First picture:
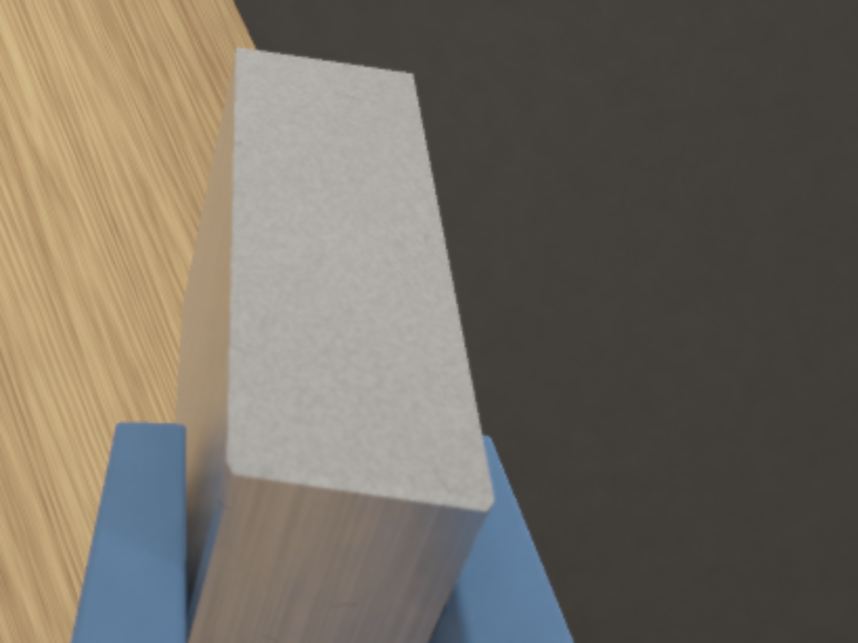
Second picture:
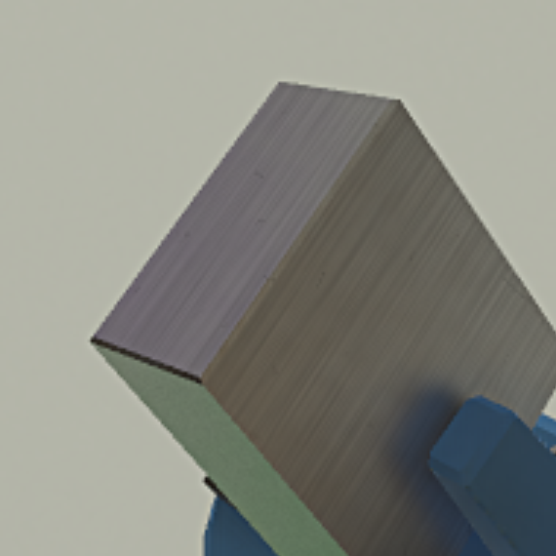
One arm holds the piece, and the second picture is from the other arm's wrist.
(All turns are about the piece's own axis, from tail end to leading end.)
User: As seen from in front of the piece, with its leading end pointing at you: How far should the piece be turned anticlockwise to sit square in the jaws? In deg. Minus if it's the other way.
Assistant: -6
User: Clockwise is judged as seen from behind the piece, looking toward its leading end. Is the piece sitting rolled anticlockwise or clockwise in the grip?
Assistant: clockwise
